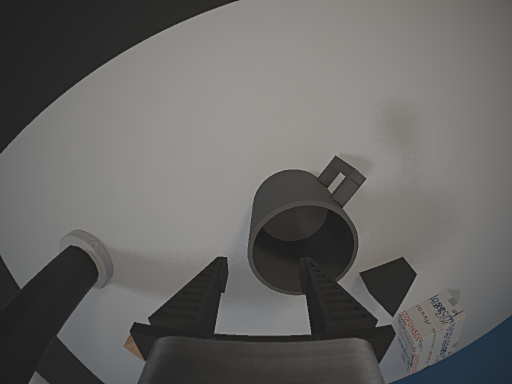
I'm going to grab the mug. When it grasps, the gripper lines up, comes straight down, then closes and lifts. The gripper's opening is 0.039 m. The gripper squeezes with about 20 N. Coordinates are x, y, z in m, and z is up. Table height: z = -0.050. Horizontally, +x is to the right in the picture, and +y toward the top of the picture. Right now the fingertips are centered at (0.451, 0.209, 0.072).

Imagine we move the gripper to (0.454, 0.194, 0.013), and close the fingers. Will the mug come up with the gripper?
Yes.

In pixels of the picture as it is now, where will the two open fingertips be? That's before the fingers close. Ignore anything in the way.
(243, 236) and (292, 236)

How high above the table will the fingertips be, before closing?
0.063 m

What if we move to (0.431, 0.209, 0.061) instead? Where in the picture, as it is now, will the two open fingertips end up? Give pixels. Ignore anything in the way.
(197, 252) and (262, 254)

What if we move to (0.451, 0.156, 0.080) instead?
(231, 334) and (292, 335)
